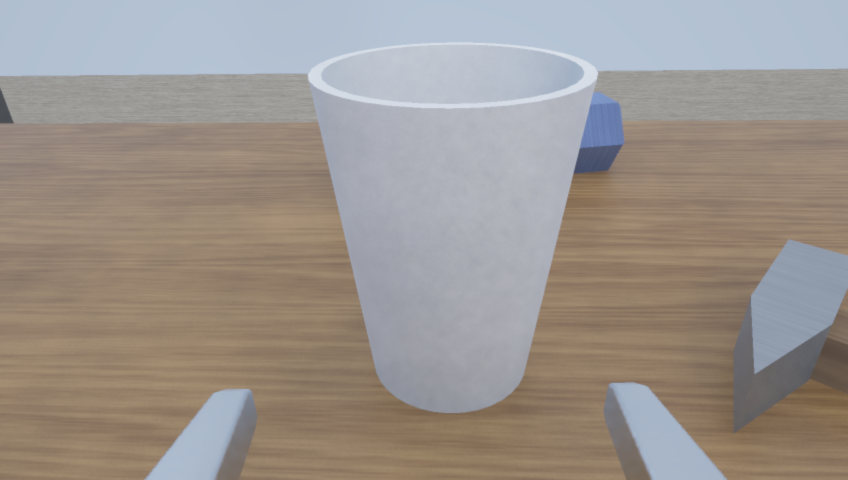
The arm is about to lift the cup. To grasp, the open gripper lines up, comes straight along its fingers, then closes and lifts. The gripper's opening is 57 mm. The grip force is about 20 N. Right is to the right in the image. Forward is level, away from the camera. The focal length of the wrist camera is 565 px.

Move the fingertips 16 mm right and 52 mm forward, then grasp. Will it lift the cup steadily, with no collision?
No

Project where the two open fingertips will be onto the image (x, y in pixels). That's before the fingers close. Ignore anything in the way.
(376, 246) and (611, 242)

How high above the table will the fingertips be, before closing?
74 mm

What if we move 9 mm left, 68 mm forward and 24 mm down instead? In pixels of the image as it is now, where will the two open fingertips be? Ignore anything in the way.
(298, 292) and (495, 288)

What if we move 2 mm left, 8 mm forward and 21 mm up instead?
(233, 266) and (595, 260)

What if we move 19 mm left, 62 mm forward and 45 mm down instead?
(271, 363) and (462, 360)

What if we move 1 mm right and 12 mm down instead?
(273, 454) and (604, 449)

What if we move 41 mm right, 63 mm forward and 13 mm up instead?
(477, 175) and (707, 170)

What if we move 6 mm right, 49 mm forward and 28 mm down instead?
(343, 343) and (560, 340)
